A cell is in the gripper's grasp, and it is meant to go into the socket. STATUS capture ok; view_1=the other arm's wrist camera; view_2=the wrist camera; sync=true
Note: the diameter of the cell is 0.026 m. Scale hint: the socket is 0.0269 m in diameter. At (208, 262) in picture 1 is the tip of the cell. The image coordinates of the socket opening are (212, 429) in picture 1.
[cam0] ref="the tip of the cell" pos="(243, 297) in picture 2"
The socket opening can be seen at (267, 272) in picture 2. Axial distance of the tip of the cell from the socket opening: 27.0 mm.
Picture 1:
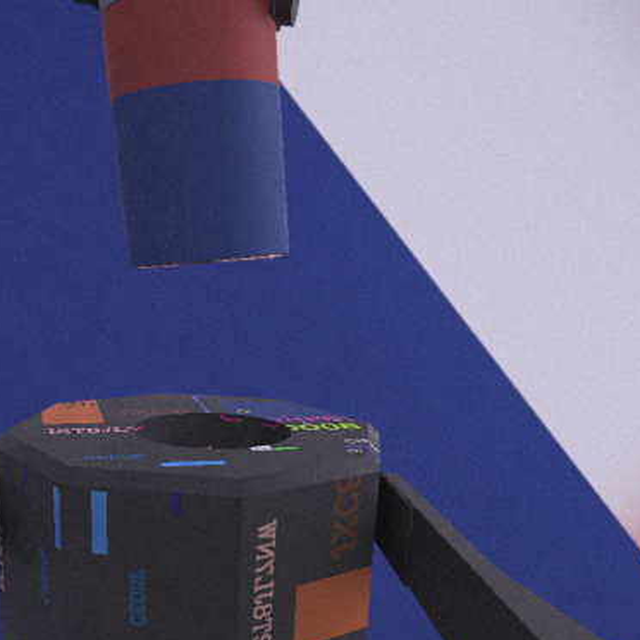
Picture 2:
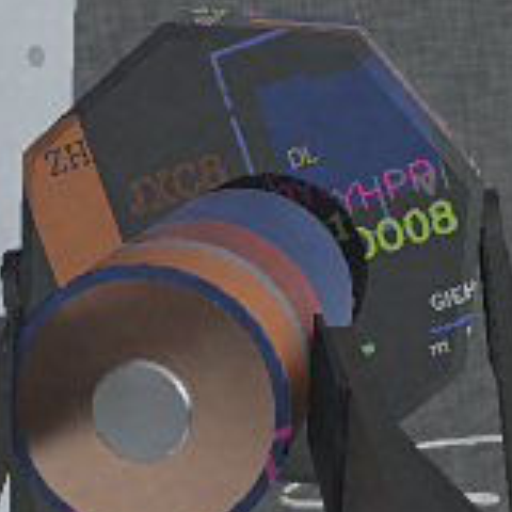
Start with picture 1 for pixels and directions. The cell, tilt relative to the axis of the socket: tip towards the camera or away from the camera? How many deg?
1 deg towards
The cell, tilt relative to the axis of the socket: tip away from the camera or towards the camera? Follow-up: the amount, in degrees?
1 deg towards
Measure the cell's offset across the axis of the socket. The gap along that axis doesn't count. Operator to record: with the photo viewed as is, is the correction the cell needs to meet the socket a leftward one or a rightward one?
Rightward
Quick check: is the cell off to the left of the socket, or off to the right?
It's off to the left.
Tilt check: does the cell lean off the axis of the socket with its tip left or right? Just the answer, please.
right
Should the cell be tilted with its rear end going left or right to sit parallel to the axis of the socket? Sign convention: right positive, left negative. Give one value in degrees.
+6
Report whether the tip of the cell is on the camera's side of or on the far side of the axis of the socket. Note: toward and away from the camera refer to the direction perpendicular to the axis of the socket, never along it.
far side
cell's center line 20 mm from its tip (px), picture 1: (197, 128)
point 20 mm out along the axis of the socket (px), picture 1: (215, 307)
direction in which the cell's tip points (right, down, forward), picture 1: [0.08, 0.96, 0.27]
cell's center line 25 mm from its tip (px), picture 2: (200, 345)
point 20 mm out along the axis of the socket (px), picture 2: (259, 304)
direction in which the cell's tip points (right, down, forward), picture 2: [0.21, -0.25, 0.95]
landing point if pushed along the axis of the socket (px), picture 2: (256, 255)
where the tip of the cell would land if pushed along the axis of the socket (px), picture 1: (205, 425)
